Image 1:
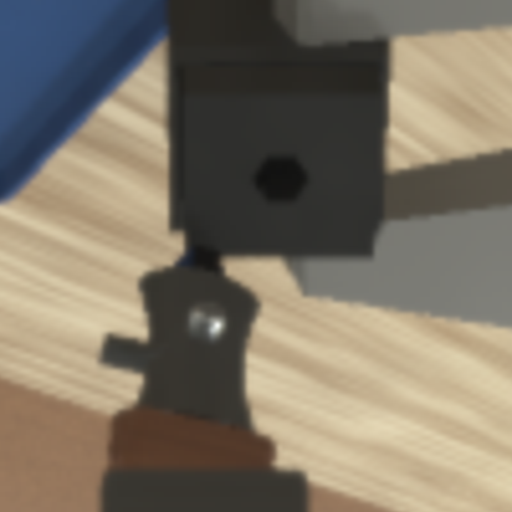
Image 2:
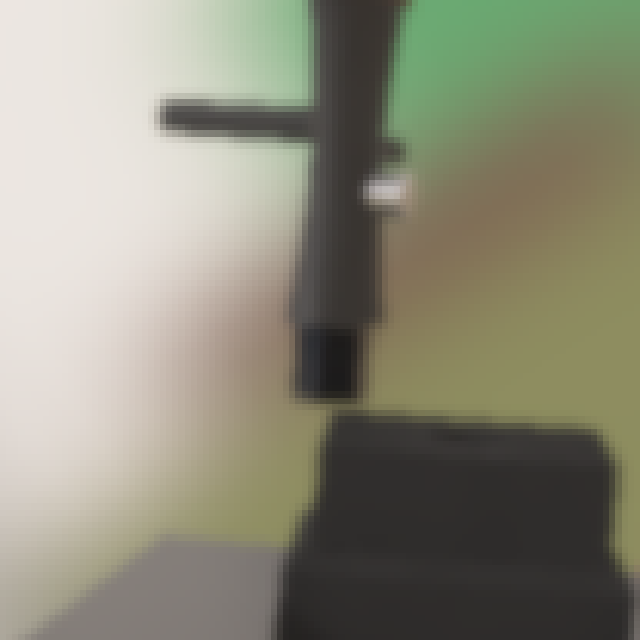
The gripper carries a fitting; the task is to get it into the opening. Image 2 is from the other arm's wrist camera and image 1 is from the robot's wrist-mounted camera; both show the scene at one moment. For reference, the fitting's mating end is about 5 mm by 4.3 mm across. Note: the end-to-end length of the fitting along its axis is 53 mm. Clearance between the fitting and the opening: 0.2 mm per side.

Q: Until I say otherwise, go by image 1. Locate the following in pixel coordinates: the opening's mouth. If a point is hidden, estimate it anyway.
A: (280, 179)
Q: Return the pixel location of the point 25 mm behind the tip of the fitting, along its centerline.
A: (194, 432)
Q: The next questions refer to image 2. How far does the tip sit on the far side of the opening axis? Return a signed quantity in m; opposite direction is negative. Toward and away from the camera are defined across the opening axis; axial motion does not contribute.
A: 0.0075
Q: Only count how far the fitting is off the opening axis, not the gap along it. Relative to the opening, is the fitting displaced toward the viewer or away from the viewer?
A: Away from the viewer
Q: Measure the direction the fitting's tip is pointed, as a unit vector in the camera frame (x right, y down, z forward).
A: [-0.07, 0.99, -0.14]
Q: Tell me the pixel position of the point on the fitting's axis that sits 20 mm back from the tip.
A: (351, 91)
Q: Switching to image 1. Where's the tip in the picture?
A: (200, 264)
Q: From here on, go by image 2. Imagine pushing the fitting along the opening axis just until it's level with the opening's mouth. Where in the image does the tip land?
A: (328, 411)
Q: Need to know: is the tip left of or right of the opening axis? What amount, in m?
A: left, 0.0088 m
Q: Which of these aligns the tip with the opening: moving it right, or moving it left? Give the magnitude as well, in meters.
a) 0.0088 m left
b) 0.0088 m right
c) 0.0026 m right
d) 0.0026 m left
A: b
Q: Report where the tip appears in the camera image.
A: (329, 400)
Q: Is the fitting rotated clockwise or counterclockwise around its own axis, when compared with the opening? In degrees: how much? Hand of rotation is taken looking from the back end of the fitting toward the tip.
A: clockwise, 16°
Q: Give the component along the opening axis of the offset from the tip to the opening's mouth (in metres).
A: 0.0007 m
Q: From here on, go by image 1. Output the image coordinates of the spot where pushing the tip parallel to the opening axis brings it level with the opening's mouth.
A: (200, 261)
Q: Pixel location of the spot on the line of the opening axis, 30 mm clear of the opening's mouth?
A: (295, 373)
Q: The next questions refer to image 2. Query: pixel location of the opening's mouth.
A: (467, 436)
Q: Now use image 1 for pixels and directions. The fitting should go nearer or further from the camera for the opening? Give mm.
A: Nearer, 8.6 mm.
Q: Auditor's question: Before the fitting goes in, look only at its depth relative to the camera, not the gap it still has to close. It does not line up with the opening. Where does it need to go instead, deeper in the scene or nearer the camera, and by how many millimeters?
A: Nearer the camera, 8.6 mm
